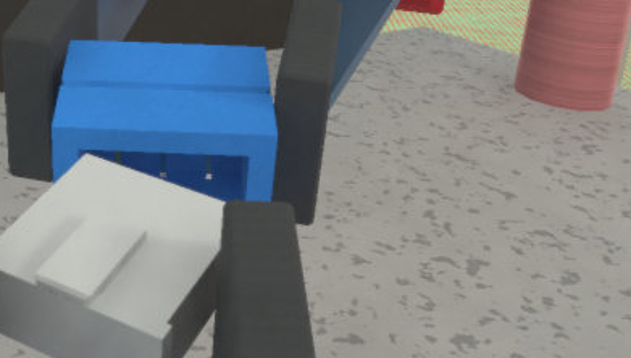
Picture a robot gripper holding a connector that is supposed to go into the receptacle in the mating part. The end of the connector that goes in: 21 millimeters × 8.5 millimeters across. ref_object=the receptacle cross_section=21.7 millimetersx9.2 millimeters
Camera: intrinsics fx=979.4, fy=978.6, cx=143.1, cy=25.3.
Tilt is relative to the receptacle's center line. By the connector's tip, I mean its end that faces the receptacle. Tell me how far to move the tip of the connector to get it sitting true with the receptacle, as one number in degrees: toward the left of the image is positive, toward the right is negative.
27°

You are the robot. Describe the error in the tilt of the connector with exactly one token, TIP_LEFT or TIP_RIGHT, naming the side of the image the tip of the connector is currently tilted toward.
TIP_RIGHT

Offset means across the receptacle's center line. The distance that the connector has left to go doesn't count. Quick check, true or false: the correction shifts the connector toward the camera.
False
